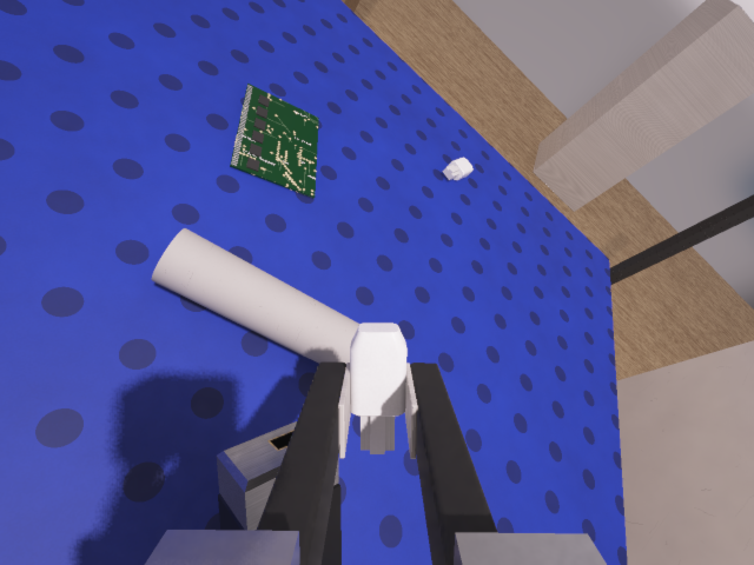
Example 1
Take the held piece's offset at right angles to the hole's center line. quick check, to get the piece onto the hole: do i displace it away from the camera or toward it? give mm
away from the camera, 10.0 mm

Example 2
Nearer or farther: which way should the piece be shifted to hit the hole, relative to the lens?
Farther

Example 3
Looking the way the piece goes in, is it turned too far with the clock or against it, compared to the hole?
With it

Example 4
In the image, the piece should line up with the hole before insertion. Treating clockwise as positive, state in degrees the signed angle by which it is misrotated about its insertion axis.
+42°

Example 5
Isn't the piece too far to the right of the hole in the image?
Yes
